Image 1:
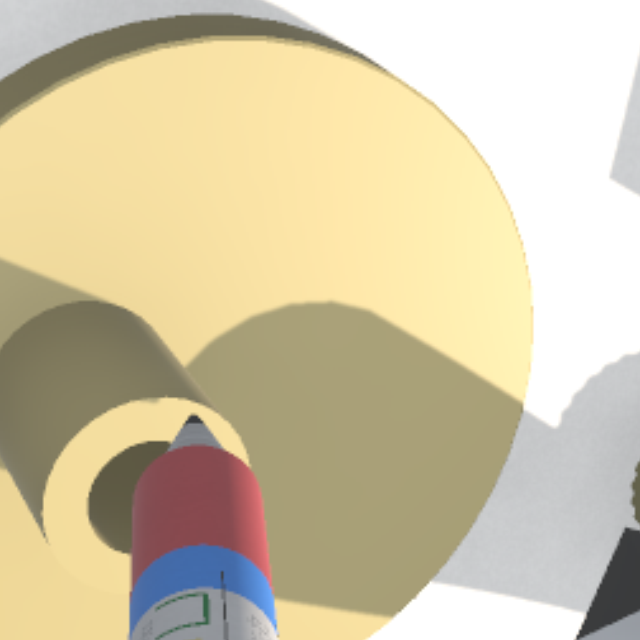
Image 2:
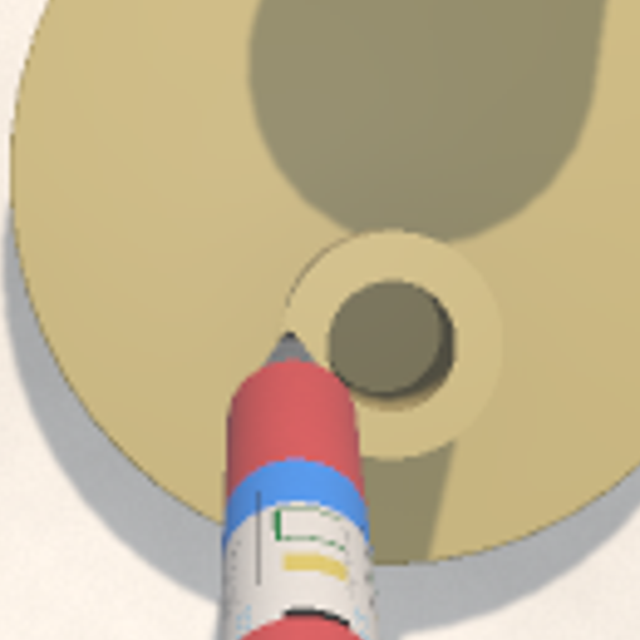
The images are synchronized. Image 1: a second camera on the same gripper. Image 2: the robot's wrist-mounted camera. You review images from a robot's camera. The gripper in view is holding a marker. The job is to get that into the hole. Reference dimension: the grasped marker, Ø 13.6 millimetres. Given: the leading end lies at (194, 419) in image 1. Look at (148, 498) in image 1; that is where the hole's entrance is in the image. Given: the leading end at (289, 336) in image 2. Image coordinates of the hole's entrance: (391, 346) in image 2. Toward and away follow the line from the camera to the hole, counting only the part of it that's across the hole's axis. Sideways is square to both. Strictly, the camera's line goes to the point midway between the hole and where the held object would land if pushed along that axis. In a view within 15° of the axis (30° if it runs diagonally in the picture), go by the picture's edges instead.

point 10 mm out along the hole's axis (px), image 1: (174, 538)
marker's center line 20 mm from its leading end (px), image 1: (197, 492)
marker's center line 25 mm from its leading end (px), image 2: (292, 428)
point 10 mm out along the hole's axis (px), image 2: (396, 352)
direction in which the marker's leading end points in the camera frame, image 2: [0.00, -0.52, 0.85]
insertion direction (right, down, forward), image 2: [0.02, -0.22, 0.97]
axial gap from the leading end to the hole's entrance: 3.3 mm
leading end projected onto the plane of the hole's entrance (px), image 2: (289, 334)
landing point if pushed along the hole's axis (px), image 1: (184, 407)

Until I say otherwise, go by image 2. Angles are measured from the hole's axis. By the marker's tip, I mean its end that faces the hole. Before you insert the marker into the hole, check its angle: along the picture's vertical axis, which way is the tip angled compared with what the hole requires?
Up

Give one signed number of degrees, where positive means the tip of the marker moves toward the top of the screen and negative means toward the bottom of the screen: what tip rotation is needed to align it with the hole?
-18

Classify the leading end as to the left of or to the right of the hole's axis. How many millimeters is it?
12.0 mm left

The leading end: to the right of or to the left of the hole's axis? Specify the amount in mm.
12.0 mm left

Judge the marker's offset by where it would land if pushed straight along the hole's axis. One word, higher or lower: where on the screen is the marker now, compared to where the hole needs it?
higher

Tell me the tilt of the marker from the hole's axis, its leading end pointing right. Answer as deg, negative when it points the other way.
-1

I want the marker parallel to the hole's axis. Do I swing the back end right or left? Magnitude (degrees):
1° left

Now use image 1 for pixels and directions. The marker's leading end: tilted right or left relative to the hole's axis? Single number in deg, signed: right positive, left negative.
13

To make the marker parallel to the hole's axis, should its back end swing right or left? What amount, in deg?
13° right

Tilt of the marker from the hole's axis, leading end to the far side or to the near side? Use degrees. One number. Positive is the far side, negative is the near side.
13
